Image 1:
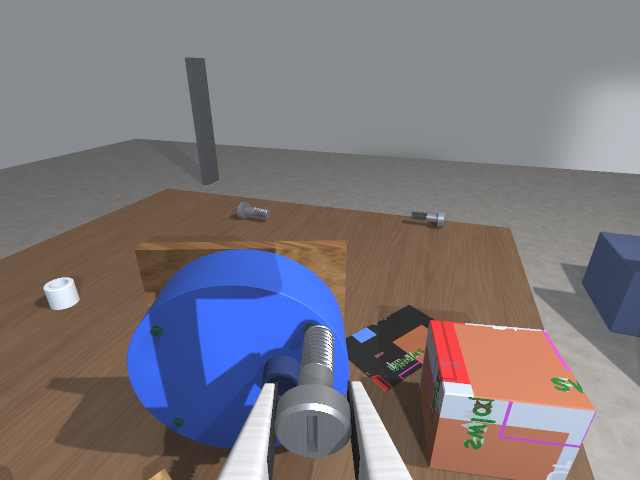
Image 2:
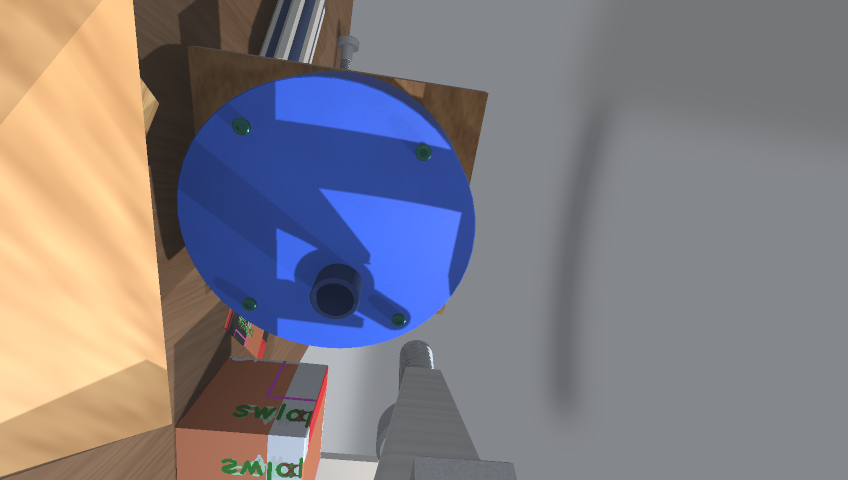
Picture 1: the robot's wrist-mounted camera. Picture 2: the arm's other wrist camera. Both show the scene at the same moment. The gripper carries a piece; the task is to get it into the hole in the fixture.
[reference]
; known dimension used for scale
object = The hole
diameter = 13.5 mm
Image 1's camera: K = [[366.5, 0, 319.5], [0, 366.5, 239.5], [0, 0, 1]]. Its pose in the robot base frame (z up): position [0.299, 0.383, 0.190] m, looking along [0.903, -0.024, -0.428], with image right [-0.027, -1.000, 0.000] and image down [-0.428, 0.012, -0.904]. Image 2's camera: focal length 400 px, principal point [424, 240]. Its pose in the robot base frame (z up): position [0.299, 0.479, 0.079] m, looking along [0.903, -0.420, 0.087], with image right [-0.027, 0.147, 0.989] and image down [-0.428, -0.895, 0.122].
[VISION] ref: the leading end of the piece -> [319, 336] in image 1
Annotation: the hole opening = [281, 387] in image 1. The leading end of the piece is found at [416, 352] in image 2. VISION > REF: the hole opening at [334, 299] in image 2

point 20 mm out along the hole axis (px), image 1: [277, 428]
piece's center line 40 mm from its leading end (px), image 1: [312, 426]
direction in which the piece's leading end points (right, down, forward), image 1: [0.05, -0.43, 0.90]
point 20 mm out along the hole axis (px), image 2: [323, 337]
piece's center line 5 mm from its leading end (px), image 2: [416, 361]
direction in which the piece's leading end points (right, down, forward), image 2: [-0.03, -0.36, 0.93]
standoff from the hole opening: 4 mm
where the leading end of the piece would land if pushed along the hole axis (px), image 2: [416, 346]
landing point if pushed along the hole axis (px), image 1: [319, 330]
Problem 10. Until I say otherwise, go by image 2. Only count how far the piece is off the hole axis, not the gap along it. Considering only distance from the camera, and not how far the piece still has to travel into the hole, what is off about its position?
It is too far from the camera
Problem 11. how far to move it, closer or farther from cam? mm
closer, 16 mm
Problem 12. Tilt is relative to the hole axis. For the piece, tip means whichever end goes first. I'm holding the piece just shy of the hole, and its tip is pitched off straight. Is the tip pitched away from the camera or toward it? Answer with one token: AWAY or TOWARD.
AWAY
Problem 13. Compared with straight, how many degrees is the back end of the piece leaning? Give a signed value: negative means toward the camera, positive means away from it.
-4°
